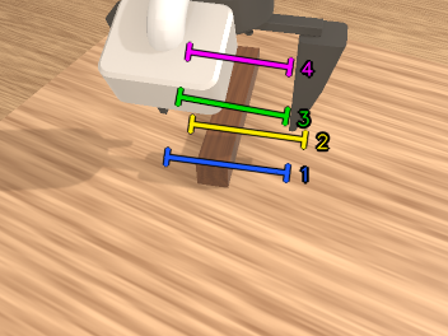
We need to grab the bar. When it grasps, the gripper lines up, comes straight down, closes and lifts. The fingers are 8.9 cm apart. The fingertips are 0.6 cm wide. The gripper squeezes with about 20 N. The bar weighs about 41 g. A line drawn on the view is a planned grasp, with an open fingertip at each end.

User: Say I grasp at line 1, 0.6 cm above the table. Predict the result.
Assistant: It's held firmly, and lifts cleanly.
